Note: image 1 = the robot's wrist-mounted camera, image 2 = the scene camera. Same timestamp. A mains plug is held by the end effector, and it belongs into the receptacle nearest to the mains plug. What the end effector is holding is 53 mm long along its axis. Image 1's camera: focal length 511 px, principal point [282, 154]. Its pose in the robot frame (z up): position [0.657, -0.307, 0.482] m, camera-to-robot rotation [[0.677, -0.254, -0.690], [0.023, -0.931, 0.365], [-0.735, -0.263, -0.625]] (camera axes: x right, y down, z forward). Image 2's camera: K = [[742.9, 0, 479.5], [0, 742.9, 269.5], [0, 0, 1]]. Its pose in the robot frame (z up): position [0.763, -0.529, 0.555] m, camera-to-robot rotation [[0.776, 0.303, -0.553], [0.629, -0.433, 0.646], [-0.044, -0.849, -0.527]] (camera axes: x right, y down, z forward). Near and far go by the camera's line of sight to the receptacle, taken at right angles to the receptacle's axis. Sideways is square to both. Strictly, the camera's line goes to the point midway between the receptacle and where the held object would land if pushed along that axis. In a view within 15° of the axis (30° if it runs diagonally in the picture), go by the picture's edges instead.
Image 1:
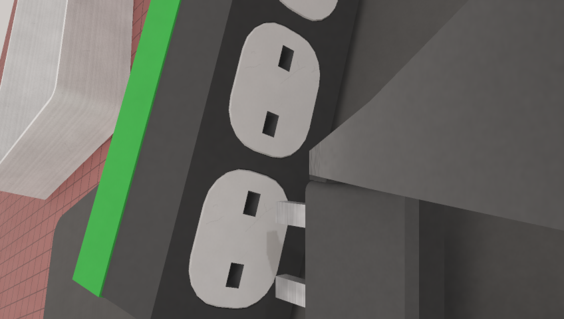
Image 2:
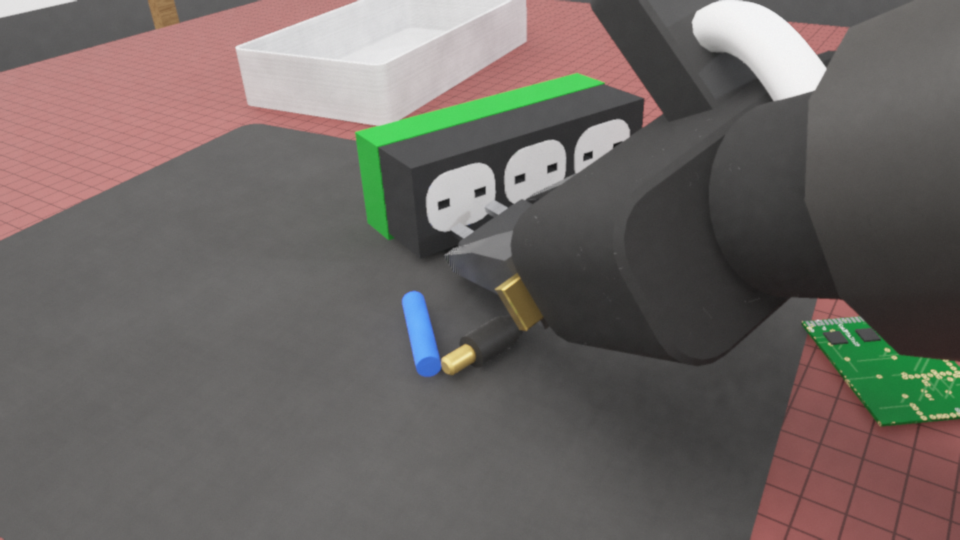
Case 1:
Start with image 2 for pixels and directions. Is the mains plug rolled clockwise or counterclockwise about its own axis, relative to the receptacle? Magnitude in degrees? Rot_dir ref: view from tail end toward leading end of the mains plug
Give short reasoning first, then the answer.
Across its leading end, its midline runs from [450, 232] to [493, 202]
Matched to the receptacle, that would run from [449, 225] to [494, 208]
So it's rolled about 15° counterclockwise
So: counterclockwise, 15°
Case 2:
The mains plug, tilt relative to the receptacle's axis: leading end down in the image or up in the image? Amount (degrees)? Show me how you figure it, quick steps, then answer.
Leading end at [472, 217]
20 mm back along its center line: [495, 231]
If it were straight, that would be at [494, 232]
The difference has a component of 1.3 px up in the image
At about 2.06 px/mm, that's 1.3 / 2.06 = 0.6 mm
Its tail end leans asin(0.6 / 20) = 2° that way, so its leading end points down in the image
So: down, 2°
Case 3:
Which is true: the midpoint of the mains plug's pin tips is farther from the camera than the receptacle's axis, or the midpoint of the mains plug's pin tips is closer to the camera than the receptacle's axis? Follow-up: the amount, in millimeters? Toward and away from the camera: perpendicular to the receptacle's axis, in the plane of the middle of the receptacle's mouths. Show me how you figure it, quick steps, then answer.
Image 2: leading end at [472, 217], receptacle at [462, 198]
Image 1: leading end at [279, 248], receptacle at [243, 239]
Let g be the gap along the axis, d the offset away from image 2's camera, and s the offset downward in image 2
s ≈ 5.3 mm
In image 2 it looks 9.5 mm out along the axis: 0.64 g + 0.77 d - 0.01 s = 9.5
In image 1 it looks -0.3 mm across the axis (down is positive): -0.75 d + 0.66 s = -0.3
Solving: g = 8.8 mm, d = 5.1 mm
So: farther, 5.1 mm
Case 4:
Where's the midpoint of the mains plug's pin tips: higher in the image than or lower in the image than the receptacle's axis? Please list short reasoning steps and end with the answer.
Leading end at [472, 217], receptacle at [462, 198]
Gap along the axis ≈ 8.9 mm
Pushed straight in, it lands at [462, 210]
Its miss has a component of 10.3 px down in the image
Scale that way ≈ 1.95 px/mm
Offset = 10.3 / 1.95 = 5.3 mm
So: lower
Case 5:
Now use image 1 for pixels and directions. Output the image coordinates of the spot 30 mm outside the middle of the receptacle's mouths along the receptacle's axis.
[311, 257]
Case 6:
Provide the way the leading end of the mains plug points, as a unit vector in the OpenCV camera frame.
[-0.63, 0.00, 0.77]
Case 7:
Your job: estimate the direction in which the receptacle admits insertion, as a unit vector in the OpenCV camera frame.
[-0.64, -0.03, 0.77]
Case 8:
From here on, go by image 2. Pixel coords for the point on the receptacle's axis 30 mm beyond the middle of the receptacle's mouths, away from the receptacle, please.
[495, 219]
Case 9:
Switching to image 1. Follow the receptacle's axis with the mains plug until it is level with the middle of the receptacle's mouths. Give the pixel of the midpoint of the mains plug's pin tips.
[261, 243]
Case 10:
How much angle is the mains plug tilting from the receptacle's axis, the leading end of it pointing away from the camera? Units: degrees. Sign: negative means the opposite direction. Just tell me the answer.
1
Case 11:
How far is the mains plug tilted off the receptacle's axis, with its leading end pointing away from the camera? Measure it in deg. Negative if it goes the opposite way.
1
